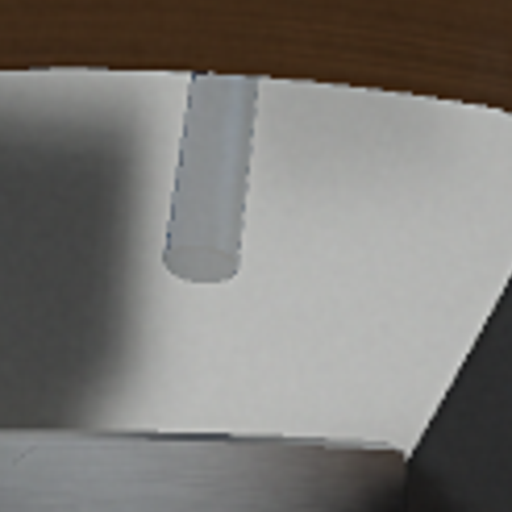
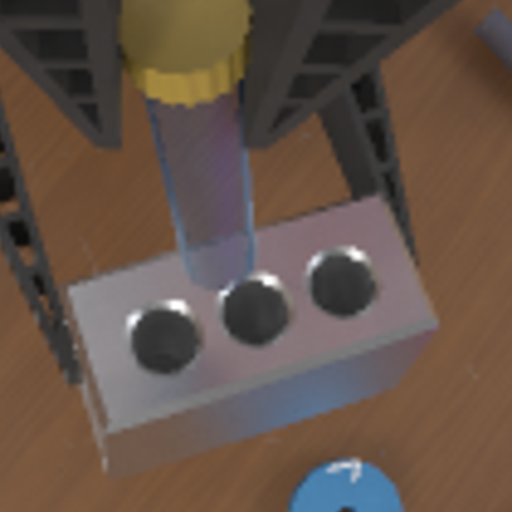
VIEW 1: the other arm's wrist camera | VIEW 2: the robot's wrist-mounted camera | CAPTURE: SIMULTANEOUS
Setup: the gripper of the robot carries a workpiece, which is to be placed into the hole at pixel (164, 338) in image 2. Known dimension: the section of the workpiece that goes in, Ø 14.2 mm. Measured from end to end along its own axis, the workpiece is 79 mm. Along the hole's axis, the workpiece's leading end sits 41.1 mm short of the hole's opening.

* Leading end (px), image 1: (200, 268)
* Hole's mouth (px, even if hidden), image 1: (259, 471)
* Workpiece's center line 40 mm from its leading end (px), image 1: (221, 108)
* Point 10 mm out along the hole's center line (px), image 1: (258, 418)
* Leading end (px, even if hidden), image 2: (219, 257)
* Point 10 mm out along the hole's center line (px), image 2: (165, 323)
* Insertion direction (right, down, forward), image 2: [-0.03, 0.40, 0.91]
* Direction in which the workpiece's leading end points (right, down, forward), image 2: [0.10, 0.39, 0.91]
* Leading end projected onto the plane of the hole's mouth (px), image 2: (207, 330)
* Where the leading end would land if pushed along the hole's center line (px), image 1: (202, 471)

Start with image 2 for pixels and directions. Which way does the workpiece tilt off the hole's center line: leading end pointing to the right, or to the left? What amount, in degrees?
Right, 7°

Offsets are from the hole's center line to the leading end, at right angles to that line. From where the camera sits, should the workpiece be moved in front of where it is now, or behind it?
in front

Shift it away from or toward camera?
Toward

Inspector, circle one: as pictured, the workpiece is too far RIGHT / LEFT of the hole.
Right

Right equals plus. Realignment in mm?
-9.4 mm

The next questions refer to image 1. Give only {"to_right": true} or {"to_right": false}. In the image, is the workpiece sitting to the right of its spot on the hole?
{"to_right": false}

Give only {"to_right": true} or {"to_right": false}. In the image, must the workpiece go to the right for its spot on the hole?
{"to_right": true}
